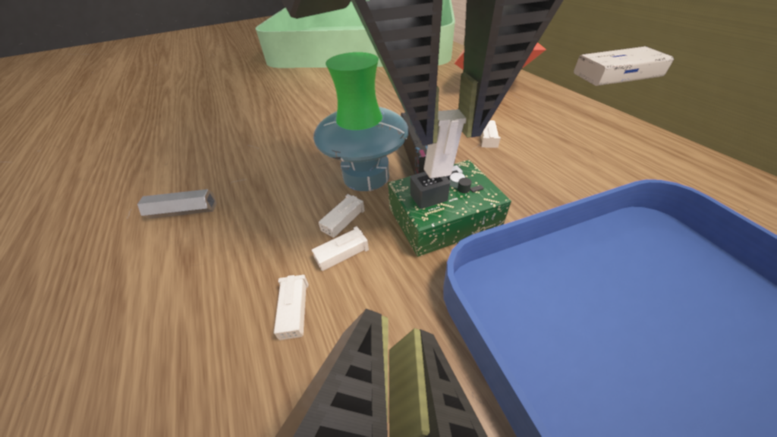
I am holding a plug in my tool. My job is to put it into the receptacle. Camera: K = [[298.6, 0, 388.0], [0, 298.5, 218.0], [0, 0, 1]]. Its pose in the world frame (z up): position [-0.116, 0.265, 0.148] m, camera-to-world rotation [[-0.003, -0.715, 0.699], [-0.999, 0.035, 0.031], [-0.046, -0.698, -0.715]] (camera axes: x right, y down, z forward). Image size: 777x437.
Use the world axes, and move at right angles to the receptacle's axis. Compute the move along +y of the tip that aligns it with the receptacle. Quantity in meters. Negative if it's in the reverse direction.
0.0018
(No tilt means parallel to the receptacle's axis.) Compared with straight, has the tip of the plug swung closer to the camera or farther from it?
closer
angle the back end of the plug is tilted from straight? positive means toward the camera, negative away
-2.7°
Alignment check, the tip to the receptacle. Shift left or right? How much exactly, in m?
0.0032 m left
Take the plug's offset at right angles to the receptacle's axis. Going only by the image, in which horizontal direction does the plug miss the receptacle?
Rightward
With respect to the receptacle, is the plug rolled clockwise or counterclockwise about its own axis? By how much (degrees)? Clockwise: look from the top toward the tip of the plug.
3.3° clockwise
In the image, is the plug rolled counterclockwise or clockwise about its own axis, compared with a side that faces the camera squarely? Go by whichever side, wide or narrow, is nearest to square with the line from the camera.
Counterclockwise
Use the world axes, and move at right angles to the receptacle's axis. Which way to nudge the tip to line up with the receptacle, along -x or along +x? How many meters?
0.0087 m +x
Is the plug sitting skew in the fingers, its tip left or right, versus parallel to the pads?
Left
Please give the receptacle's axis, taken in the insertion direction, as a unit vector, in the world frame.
[0.00, 0.00, -1.00]
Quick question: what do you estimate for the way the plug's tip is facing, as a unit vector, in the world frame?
[-0.03, 0.10, -0.99]
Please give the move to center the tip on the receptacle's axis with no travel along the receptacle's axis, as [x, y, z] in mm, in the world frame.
[8.7, 1.8, 0.0]
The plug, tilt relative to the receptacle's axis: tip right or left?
Left
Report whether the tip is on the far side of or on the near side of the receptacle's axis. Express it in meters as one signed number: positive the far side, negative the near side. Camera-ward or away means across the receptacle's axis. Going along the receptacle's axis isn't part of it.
-0.0083
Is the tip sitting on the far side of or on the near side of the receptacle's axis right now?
Near side
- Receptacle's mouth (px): (430, 179)
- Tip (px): (437, 172)
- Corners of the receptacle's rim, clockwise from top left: (416, 177), (436, 172), (443, 181), (423, 187)
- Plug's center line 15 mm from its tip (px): (443, 142)
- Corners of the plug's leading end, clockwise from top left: (423, 169), (444, 166), (451, 175), (430, 178)
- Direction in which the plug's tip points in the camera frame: [-0.06, 0.72, 0.69]
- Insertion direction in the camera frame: [0.05, 0.70, 0.71]
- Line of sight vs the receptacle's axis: 51.8°
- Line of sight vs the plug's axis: 56.2°
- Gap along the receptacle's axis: 0.0108 m
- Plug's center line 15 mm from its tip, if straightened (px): (439, 142)
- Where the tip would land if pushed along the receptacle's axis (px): (435, 190)
